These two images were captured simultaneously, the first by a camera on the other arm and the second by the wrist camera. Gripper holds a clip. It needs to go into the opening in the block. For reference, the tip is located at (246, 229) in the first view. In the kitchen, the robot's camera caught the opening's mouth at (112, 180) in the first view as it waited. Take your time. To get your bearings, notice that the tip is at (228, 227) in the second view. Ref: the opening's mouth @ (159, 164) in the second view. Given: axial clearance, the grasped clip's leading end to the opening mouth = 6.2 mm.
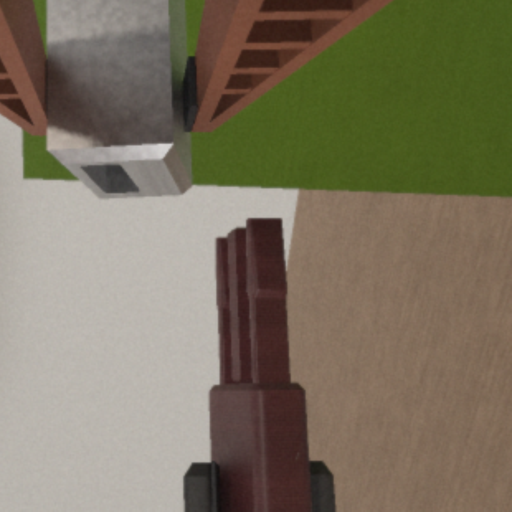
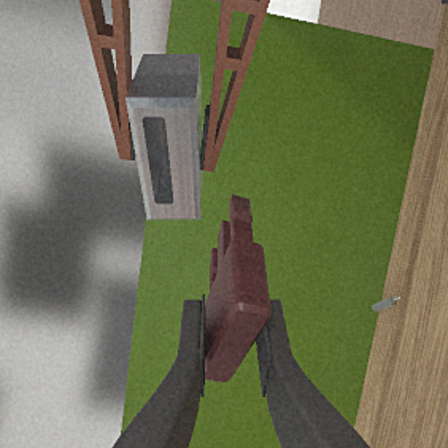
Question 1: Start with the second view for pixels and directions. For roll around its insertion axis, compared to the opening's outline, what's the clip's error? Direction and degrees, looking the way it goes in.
Clockwise 18°
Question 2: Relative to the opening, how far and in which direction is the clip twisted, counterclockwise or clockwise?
It's twisted 18° clockwise.
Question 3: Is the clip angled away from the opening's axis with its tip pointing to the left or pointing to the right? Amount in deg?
1 deg right
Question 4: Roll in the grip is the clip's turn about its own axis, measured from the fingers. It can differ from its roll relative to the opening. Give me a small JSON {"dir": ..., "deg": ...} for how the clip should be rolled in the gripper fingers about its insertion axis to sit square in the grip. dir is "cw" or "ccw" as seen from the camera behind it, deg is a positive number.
{"dir": "ccw", "deg": 18}
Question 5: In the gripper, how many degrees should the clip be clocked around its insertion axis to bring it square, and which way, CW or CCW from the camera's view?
18° CCW
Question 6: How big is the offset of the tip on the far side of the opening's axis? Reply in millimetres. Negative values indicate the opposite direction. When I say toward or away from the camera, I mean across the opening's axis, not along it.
14
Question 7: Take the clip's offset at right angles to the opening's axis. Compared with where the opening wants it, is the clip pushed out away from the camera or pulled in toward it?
Pushed out
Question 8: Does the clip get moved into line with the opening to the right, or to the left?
left
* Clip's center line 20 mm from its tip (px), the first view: (252, 357)
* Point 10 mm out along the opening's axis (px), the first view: (113, 247)
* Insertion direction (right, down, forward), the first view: [-0.03, -0.97, 0.25]
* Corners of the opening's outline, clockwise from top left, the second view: (141, 116), (165, 116), (174, 203), (154, 203)
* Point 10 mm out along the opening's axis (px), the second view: (155, 184)
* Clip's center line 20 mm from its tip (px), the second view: (229, 271)
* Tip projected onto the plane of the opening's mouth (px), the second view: (228, 215)
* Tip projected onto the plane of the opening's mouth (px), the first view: (244, 191)
